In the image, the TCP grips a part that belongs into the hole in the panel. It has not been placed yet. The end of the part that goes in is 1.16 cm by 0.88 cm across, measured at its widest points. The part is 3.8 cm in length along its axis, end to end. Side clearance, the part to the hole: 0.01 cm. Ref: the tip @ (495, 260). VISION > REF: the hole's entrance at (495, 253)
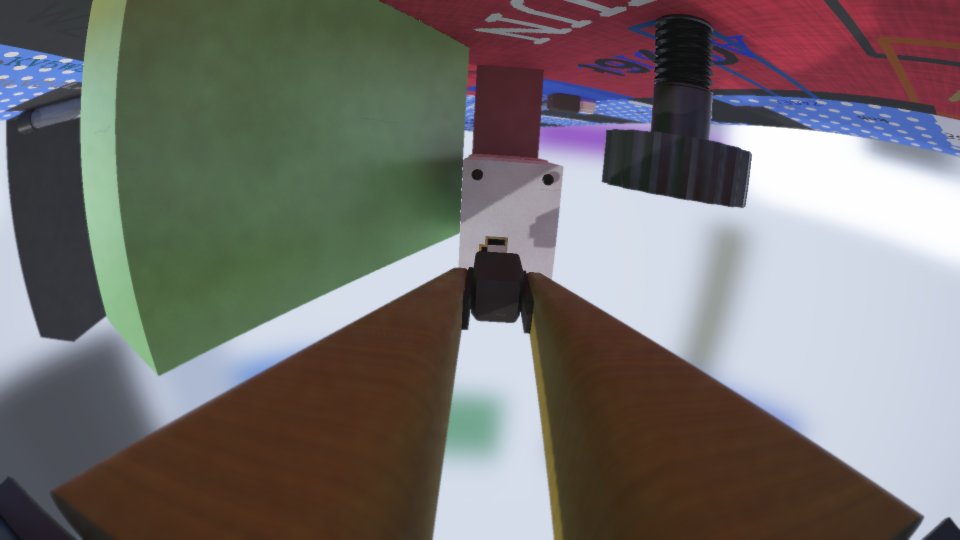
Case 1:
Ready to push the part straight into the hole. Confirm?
Yes. It's lined up and straight, so push it straight in.

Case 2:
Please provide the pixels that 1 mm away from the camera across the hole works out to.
2.5

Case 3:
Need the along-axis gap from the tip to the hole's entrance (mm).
8.7 mm

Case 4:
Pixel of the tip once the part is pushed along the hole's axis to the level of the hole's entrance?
(495, 253)

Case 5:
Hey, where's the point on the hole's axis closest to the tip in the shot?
(495, 260)
